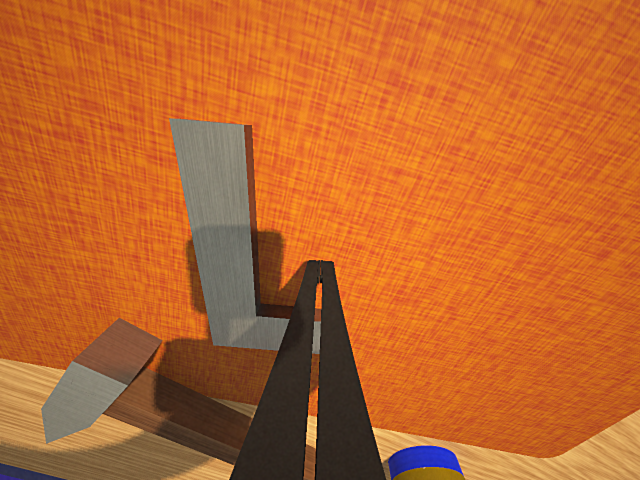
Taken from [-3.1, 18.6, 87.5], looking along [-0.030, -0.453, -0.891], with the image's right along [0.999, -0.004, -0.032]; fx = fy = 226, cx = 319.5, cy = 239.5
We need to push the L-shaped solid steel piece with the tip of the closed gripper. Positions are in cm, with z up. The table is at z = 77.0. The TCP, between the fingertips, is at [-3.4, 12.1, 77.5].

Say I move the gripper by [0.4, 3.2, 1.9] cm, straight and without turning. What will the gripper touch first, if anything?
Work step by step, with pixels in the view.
Path of the gripper's tip: [320, 263] to [328, 219]
Height above the table: 0.5 cm to 2.5 cm
Nothing is in the way.
Answer: Nothing
